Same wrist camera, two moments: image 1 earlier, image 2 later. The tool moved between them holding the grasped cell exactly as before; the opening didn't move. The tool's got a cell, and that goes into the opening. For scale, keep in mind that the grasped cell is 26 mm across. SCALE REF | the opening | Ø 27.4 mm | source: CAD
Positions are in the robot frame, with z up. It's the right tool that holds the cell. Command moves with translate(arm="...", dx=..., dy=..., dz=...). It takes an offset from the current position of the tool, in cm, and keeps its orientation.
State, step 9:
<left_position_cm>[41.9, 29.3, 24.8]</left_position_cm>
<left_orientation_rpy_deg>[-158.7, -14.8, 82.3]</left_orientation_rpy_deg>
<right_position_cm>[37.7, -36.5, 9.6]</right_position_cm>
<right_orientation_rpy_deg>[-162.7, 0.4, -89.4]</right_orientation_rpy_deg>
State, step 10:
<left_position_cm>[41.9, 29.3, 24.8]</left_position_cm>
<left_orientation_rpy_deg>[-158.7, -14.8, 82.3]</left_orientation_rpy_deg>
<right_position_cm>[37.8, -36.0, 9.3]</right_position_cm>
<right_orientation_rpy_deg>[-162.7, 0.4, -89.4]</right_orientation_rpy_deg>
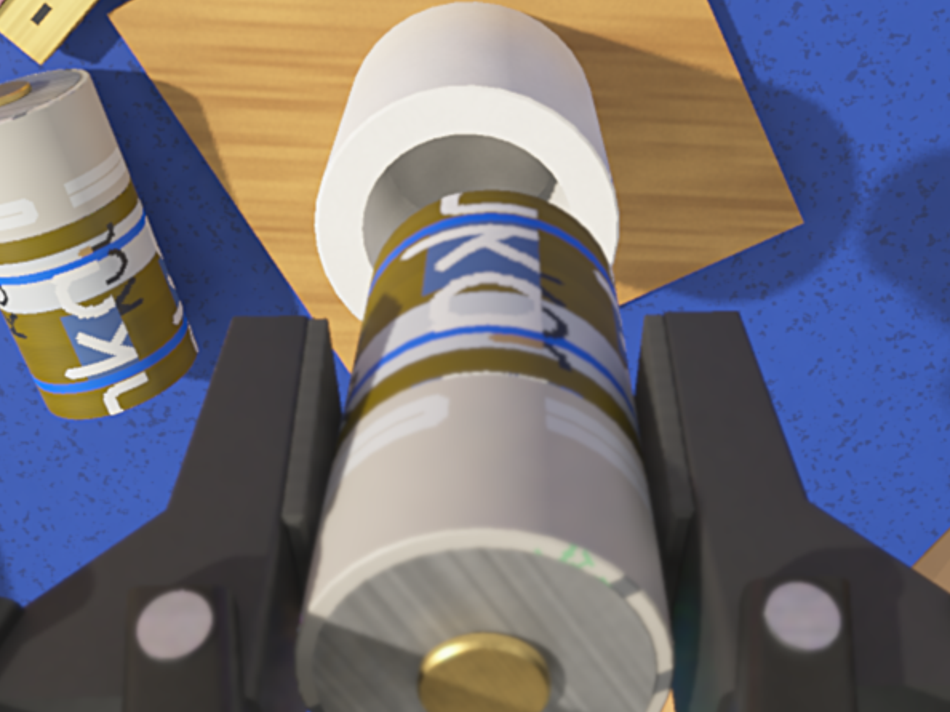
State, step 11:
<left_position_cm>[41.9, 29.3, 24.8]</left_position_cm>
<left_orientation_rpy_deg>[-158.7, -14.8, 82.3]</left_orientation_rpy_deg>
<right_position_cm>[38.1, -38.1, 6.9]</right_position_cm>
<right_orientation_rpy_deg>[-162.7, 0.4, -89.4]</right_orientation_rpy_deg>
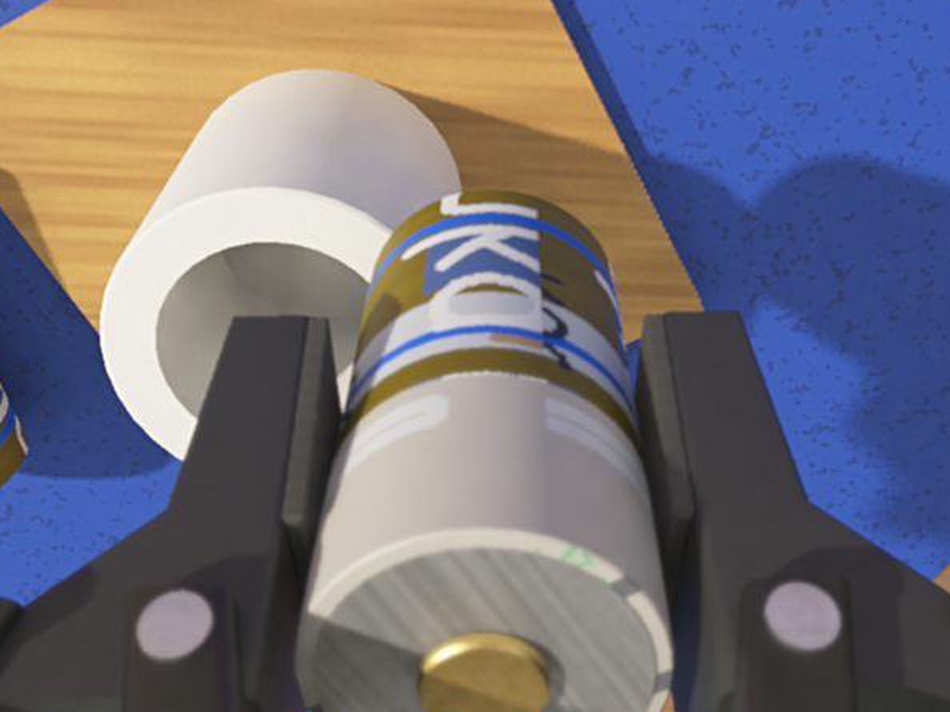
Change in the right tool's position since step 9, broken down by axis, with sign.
[0.4, -1.6, -2.7]

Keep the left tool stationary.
translate(arm="left", dx=0.0, dy=0.0, dz=0.0)
